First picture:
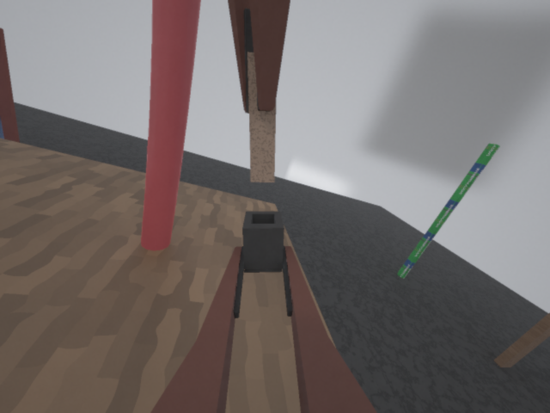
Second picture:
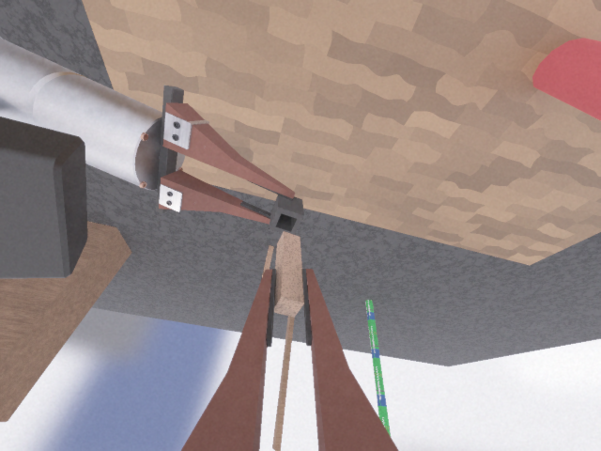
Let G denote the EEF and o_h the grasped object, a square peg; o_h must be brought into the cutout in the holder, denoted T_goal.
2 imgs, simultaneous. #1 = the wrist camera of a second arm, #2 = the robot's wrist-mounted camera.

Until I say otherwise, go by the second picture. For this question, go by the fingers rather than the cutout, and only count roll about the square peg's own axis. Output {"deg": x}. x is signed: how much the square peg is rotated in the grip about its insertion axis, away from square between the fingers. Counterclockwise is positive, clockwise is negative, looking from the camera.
{"deg": -23}
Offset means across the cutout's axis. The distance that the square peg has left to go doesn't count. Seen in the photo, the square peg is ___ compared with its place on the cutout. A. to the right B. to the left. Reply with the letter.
A
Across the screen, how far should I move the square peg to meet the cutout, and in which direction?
1.6 mm to the left
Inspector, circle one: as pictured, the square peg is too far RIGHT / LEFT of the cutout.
Right
